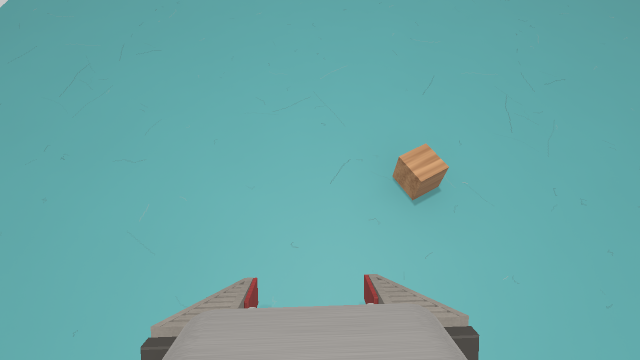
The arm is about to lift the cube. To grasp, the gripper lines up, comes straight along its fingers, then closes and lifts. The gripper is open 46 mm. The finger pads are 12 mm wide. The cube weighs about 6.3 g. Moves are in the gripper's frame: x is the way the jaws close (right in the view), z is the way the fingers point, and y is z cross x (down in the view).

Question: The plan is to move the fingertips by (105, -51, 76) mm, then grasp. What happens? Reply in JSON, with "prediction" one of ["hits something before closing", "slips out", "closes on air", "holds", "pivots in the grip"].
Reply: {"prediction": "hits something before closing"}
